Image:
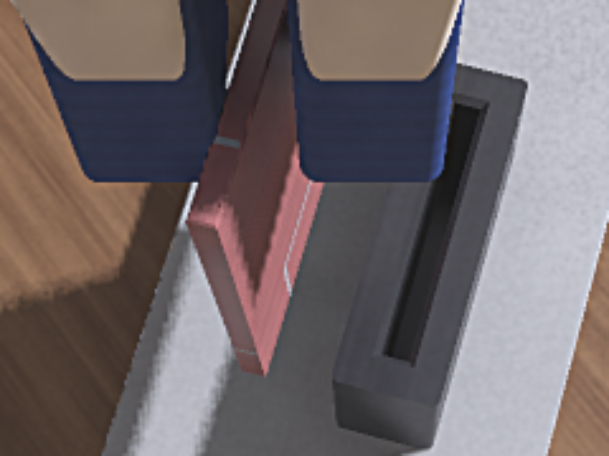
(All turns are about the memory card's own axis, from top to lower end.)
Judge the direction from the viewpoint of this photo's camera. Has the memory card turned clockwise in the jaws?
Yes
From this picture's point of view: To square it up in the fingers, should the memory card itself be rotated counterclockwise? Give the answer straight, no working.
Yes
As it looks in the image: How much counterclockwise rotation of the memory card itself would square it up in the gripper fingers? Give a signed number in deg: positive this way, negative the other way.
+15
